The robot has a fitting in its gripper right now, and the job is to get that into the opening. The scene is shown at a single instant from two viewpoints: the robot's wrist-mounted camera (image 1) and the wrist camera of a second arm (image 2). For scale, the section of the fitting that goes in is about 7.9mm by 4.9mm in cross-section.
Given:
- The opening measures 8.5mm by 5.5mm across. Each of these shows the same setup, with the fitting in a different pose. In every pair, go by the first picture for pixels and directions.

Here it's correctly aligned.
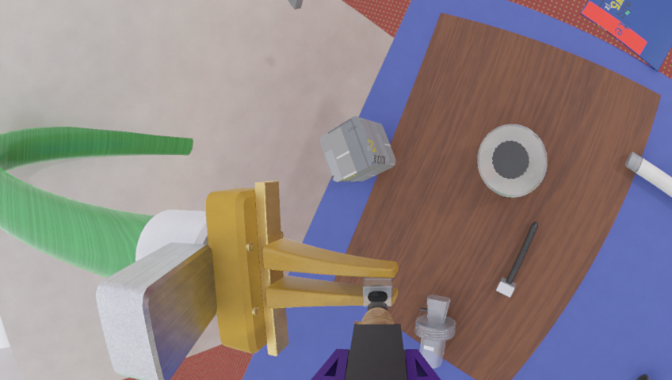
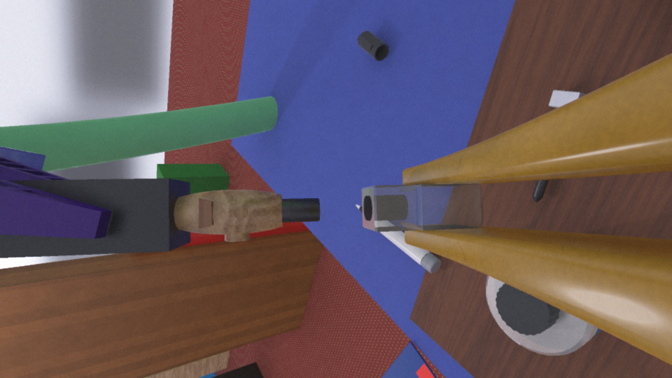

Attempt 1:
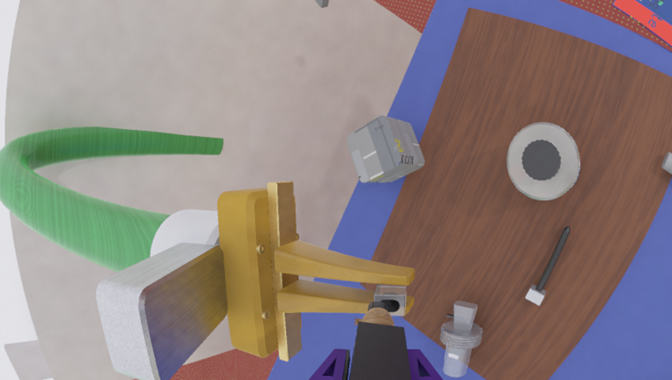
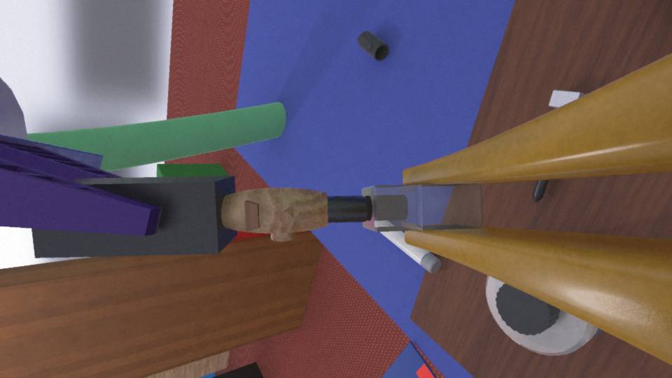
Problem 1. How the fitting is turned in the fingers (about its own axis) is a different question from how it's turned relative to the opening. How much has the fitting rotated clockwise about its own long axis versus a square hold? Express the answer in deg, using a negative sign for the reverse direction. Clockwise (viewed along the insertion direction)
9

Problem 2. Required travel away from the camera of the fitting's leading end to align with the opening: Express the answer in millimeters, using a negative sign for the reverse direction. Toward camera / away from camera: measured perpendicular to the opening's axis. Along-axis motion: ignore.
-0.9

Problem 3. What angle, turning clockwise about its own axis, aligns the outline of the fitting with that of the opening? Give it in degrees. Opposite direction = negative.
-9

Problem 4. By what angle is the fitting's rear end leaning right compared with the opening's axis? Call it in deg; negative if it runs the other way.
6
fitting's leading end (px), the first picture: [378, 307]
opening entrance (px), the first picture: [389, 305]
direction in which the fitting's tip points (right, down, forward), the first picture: [0.12, -0.07, 0.99]

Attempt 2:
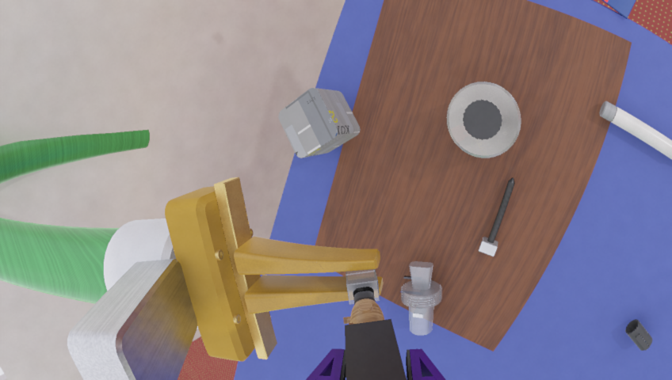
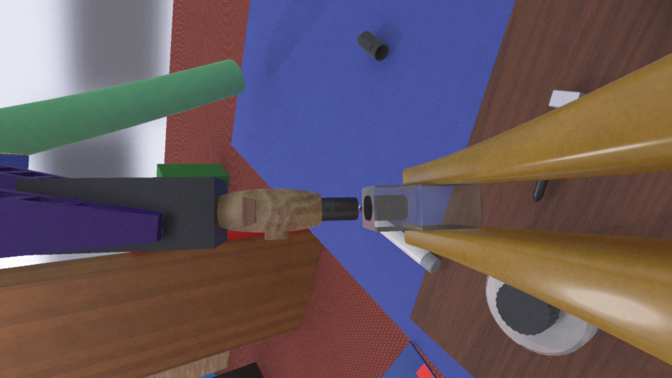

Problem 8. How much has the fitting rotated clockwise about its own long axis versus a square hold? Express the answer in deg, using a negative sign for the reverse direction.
-6

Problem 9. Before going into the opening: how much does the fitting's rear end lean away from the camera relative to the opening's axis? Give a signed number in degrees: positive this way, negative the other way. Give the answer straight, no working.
0

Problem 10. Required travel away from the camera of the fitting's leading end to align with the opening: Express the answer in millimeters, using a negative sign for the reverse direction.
0.0

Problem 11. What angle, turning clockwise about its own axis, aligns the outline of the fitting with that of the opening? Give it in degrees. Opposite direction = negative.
0

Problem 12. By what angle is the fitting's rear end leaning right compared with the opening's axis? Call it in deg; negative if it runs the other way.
0
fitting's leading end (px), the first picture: [363, 296]
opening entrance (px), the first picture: [363, 293]
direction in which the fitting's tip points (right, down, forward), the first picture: [0.01, -0.19, 0.98]

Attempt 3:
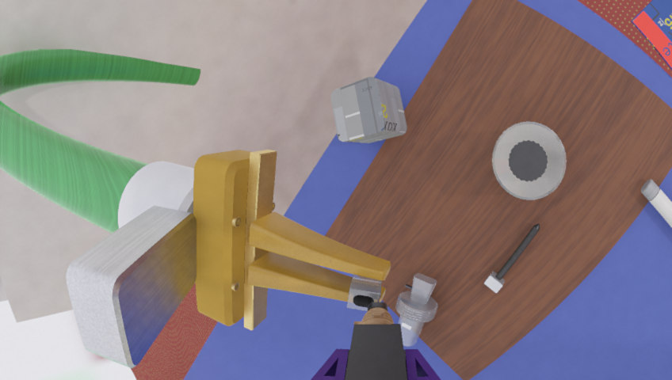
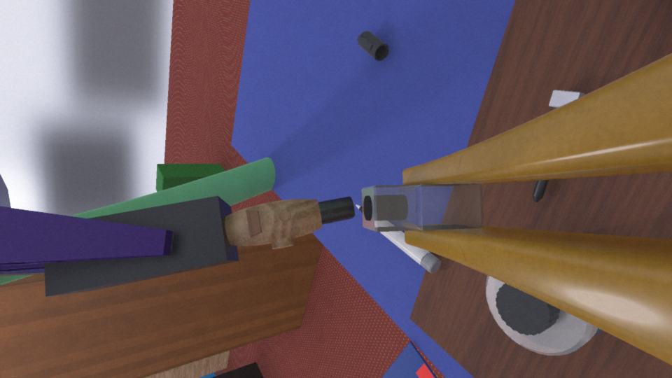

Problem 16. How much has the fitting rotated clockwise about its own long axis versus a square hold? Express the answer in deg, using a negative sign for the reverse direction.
0

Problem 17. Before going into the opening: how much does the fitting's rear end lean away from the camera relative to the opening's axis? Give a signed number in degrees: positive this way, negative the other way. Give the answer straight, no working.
-9

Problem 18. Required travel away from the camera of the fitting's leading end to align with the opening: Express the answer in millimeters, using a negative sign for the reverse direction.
-0.6

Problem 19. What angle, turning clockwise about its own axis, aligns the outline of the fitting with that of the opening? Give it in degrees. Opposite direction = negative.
10

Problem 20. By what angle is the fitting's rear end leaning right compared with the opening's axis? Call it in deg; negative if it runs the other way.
1
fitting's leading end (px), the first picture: [377, 307]
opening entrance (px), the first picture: [363, 301]
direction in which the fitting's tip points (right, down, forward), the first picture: [0.12, -0.07, 0.99]

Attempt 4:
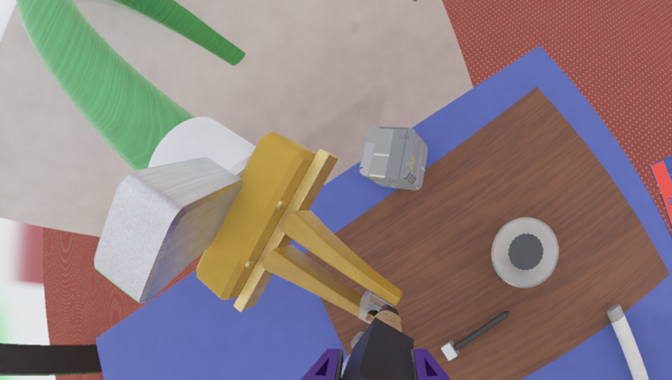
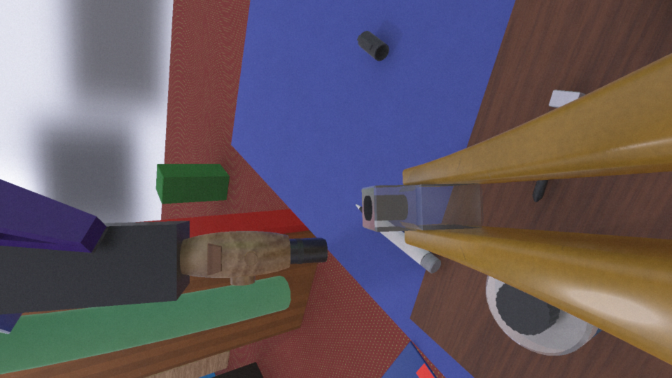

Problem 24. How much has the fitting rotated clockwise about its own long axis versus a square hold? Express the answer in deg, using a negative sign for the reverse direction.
31

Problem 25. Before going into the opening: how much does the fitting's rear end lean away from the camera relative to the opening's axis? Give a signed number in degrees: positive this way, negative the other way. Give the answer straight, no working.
-3

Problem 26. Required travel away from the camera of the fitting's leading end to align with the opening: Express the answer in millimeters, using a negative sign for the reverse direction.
6.8

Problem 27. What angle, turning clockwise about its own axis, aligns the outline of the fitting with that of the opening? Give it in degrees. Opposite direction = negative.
0

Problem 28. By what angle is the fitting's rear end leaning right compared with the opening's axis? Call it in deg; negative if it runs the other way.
-6
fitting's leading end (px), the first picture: [389, 311]
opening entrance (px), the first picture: [376, 317]
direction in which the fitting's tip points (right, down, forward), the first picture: [0.22, -0.02, 0.98]
